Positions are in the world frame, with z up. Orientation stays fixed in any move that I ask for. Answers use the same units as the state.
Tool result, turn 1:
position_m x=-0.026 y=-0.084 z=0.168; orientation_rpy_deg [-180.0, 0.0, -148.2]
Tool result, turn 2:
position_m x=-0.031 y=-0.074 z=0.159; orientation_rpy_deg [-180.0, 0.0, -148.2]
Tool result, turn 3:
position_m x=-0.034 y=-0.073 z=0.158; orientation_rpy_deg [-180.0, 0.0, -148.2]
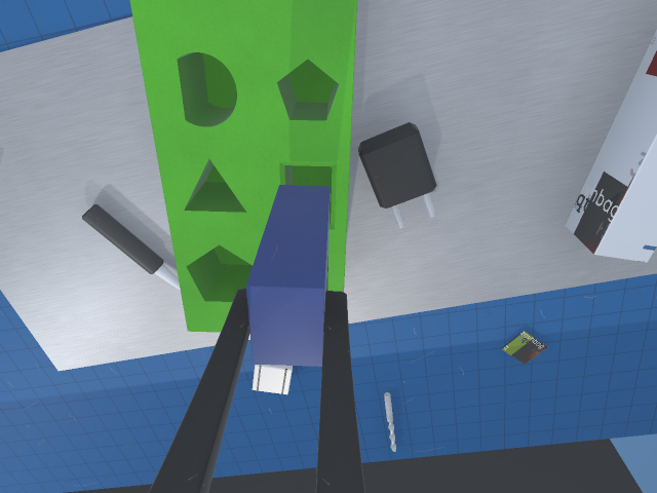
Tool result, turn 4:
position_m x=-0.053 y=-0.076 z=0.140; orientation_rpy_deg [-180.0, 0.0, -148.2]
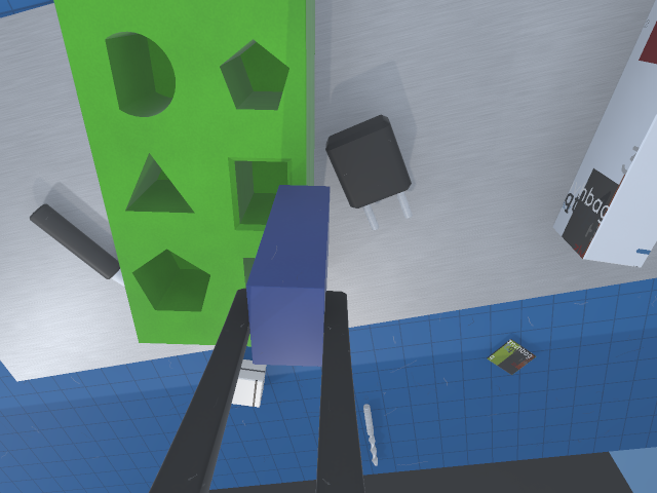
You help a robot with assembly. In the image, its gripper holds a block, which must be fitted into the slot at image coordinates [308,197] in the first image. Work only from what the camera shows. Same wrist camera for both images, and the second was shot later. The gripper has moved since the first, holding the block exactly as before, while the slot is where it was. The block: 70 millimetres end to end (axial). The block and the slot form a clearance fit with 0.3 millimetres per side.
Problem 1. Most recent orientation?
[-180.0, 0.0, -148.2]
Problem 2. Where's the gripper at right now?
x=-0.053 y=-0.076 z=0.140
